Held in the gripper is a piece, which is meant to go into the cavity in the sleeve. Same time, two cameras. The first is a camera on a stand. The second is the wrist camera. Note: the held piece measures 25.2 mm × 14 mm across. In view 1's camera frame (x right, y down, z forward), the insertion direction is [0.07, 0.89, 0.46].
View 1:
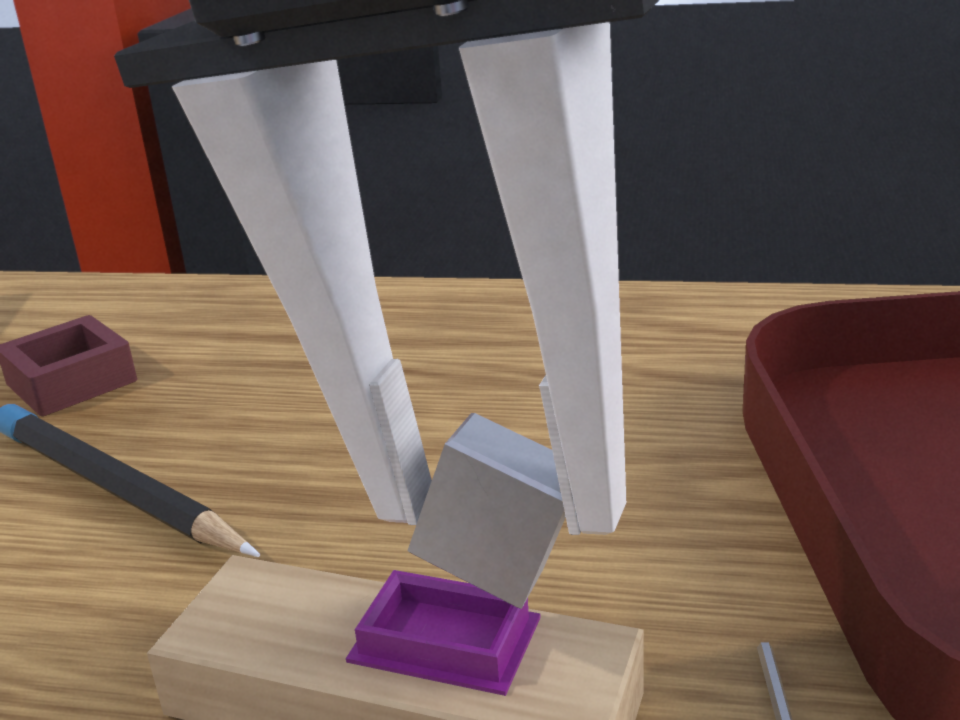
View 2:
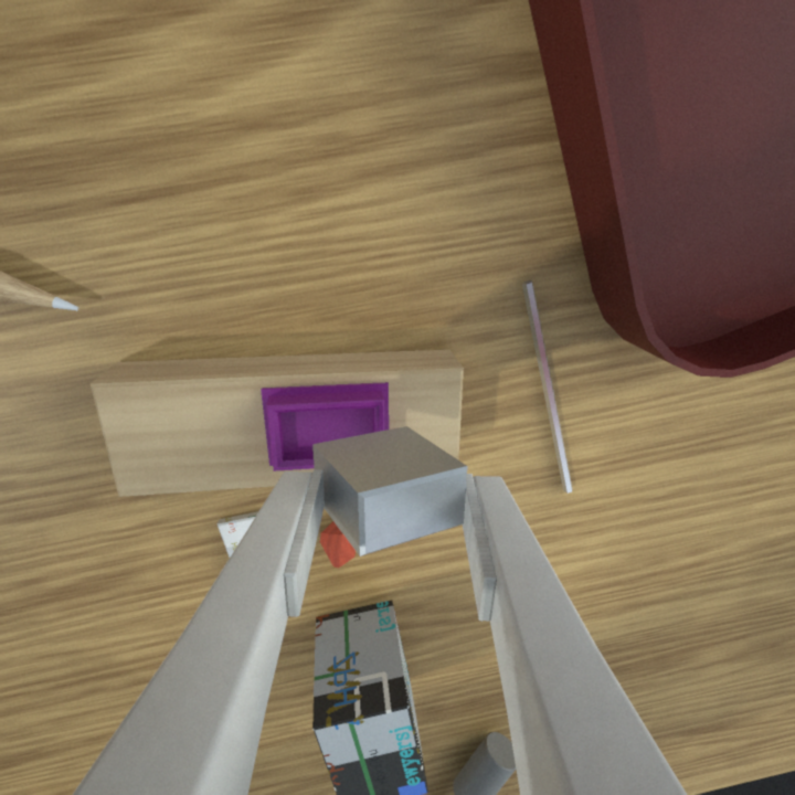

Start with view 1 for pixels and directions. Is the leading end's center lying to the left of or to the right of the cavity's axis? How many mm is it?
7.6 mm right
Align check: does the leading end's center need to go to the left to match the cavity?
Yes
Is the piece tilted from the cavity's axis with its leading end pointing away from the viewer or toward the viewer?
Away
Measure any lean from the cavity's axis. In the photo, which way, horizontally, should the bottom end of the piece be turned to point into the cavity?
Right
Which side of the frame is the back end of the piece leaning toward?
Right
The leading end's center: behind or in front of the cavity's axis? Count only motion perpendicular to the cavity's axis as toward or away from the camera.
In front
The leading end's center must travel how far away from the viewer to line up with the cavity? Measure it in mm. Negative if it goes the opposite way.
3.4
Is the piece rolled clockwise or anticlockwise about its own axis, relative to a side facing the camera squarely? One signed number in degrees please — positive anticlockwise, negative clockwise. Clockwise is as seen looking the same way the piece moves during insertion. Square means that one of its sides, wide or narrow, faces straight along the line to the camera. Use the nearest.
-8
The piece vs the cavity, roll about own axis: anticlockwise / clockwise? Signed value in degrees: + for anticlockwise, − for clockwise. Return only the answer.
-1
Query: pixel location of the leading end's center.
[474, 563]
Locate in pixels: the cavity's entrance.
[442, 609]
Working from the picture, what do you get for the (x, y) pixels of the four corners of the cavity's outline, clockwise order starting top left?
[399, 577], [511, 597], [488, 644], [371, 621]
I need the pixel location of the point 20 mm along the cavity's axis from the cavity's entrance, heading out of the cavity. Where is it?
[433, 532]
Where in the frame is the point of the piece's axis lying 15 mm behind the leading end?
[497, 507]
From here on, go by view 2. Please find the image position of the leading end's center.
[361, 459]
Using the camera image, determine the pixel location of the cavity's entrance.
[327, 436]
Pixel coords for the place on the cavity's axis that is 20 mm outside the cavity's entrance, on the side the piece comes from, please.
[327, 474]
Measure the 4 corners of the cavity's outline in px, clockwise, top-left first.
[277, 414], [374, 409], [375, 457], [282, 463]
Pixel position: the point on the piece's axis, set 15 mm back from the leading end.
[388, 484]
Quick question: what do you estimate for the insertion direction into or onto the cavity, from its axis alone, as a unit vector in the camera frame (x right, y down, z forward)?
[-0.13, -0.38, 0.92]
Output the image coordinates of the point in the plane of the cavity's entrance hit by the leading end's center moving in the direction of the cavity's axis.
[358, 435]
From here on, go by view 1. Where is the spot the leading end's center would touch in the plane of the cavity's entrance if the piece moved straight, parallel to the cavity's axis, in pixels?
[479, 616]
